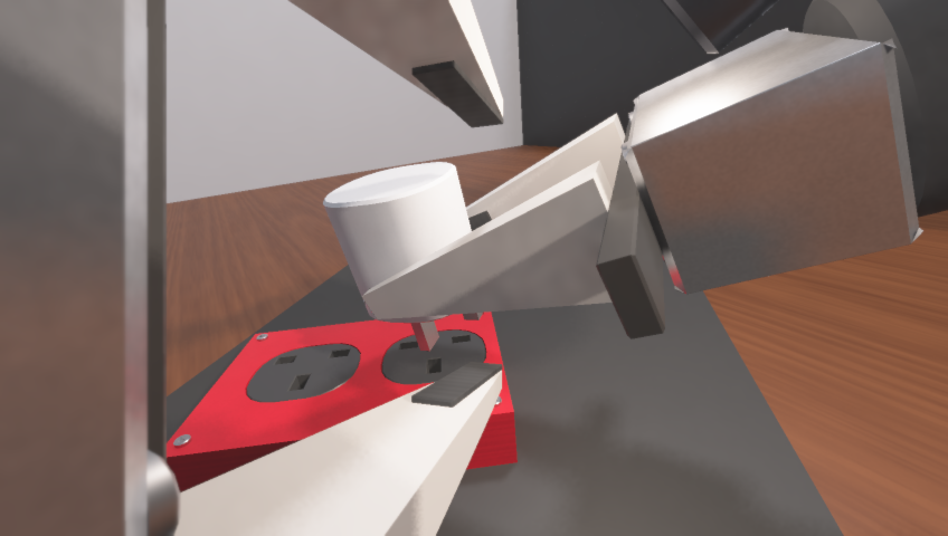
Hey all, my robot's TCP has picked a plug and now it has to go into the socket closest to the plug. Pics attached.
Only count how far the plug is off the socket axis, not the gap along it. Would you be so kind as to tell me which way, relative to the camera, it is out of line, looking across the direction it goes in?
Toward the camera
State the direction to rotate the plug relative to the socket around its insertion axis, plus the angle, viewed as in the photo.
counterclockwise, 25°
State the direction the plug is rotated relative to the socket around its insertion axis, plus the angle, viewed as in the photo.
clockwise, 25°
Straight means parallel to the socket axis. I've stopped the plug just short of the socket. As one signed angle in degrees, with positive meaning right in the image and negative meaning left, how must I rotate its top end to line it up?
8°
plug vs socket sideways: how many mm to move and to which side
3.0 mm, left
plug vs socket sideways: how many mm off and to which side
3.0 mm, right
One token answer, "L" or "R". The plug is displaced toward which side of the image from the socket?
R
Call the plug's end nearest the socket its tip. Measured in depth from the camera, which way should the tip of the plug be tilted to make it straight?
Toward the camera
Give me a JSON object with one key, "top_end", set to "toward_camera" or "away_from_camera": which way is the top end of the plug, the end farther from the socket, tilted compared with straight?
{"top_end": "toward_camera"}
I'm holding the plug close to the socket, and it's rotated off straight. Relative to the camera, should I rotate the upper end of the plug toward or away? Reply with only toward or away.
away
